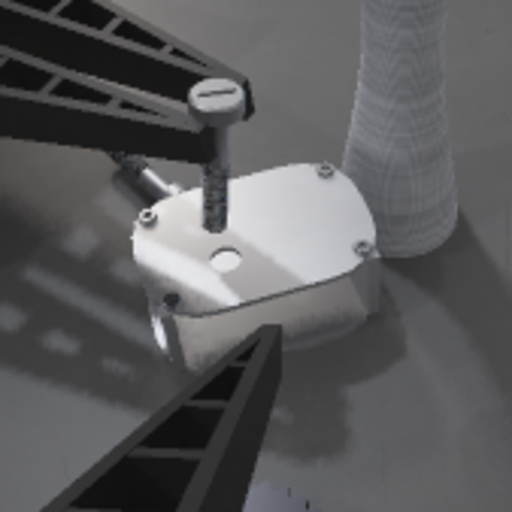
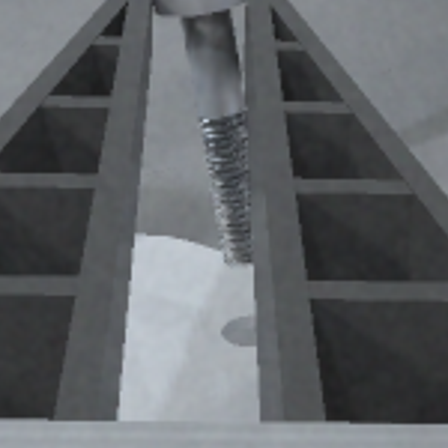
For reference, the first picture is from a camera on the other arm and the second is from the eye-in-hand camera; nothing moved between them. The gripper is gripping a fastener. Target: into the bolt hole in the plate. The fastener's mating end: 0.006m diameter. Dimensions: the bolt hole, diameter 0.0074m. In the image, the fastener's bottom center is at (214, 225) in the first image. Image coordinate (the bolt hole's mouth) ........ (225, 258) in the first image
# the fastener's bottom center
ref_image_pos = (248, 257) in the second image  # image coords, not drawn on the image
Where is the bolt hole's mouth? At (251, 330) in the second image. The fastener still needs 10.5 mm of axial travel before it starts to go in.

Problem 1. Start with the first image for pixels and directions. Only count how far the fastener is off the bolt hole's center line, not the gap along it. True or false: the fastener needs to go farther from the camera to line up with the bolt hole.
False

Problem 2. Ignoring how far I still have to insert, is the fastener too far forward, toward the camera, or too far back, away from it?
It's too far back.
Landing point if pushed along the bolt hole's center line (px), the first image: (220, 256)
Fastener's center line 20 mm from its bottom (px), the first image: (215, 154)
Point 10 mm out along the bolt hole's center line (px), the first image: (220, 228)
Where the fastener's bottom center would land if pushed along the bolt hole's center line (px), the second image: (252, 337)

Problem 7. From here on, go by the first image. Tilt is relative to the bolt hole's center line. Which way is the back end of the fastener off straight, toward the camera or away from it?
Away from the camera, by 2°.
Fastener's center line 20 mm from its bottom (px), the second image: (220, 97)
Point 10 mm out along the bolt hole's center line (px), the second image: (247, 255)

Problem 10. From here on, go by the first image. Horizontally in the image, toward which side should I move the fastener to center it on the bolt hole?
The right.

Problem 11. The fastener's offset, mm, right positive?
-1.2 mm

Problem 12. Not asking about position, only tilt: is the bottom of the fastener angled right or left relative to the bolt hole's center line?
Left

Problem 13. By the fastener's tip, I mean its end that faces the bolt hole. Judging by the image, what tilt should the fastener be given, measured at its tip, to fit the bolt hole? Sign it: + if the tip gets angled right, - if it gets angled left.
7°
